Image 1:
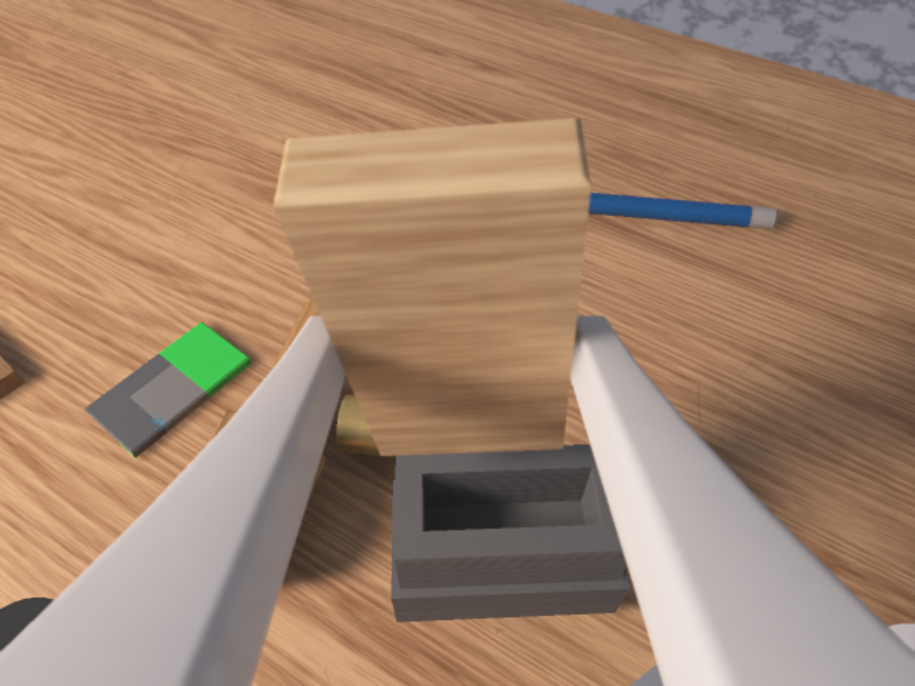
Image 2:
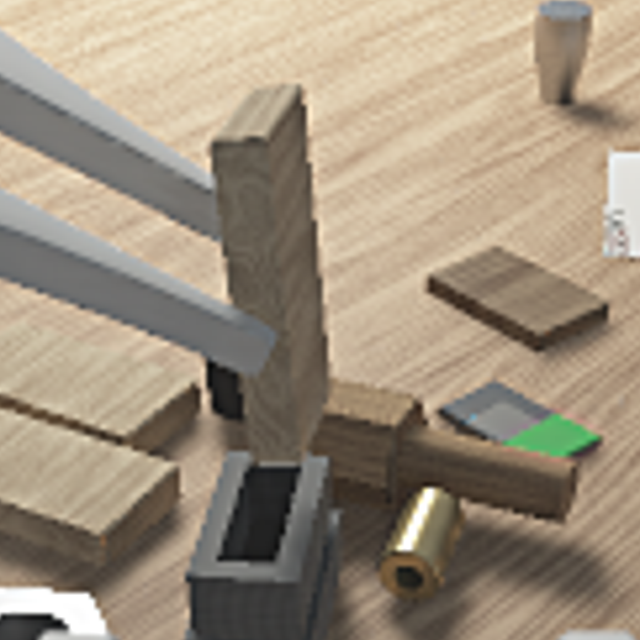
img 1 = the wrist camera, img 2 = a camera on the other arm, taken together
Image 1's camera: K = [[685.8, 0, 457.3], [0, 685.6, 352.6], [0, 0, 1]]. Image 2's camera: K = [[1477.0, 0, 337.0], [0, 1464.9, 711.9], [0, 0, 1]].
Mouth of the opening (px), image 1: (510, 498)
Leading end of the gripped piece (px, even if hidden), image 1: (471, 428)
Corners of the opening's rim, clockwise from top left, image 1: (421, 473), (592, 467), (602, 524), (422, 531)
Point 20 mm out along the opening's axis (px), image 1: (516, 452)
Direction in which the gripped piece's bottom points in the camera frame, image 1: [0.08, 0.54, 0.84]
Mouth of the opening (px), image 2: (260, 512)
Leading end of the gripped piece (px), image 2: (293, 428)
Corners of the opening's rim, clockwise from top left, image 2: (246, 464), (301, 468), (276, 564), (216, 560)
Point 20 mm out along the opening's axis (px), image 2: (255, 438)
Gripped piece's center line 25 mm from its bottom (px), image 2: (281, 323)
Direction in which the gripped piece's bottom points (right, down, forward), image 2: [0.08, 0.78, 0.62]
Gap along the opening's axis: 1.78 cm
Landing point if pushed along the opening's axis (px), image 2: (296, 493)
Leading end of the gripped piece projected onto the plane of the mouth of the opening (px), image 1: (469, 470)
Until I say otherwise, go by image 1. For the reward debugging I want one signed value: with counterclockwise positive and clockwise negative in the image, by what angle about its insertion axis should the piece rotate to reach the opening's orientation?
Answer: 2°
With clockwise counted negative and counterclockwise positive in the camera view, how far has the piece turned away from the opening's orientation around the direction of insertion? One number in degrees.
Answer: -2°
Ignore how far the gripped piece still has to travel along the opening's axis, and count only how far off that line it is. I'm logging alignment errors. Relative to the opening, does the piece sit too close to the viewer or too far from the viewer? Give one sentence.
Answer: It sits too far from the viewer.
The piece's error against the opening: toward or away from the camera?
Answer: Away
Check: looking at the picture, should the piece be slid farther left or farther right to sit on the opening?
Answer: Farther right
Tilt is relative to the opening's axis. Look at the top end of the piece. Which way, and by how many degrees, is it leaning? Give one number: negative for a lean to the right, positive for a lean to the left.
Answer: +4°
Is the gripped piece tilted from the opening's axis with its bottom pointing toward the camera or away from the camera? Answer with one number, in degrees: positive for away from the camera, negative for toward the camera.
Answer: +5
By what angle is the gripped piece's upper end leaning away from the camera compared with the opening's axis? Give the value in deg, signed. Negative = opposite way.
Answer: -5
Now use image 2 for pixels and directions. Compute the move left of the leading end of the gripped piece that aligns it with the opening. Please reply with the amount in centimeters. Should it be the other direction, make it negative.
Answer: +0.84
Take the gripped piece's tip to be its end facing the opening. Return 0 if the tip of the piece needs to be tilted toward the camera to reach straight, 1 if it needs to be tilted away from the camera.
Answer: 1
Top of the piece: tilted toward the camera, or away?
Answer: Away
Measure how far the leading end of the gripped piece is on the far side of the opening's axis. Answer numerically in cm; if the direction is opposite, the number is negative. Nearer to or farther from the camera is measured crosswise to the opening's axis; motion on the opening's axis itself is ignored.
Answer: +0.67
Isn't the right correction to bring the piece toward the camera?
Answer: Yes
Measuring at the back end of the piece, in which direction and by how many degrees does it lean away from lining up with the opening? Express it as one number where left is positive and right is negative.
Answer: +3°
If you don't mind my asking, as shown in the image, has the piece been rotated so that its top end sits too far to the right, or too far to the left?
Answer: Its top end sits 3° too far to the left.
